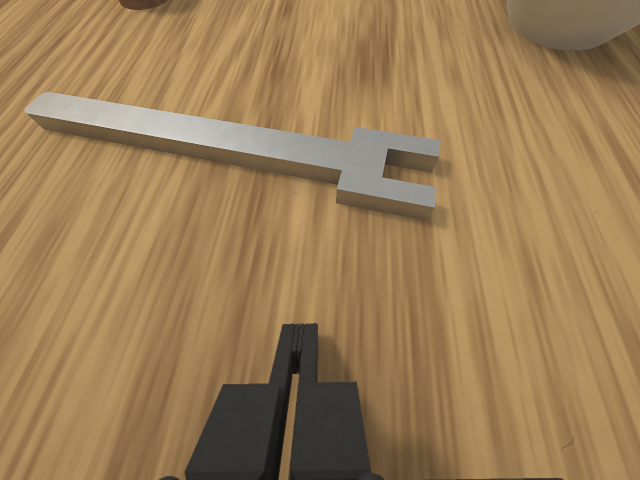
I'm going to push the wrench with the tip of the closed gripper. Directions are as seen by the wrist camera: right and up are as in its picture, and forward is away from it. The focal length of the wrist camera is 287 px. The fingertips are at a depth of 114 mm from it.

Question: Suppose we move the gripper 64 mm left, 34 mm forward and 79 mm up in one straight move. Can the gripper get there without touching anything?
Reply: Yes

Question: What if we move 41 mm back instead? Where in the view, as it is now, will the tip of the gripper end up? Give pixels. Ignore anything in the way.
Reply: (289, 386)

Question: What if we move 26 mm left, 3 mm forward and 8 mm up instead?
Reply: (238, 312)
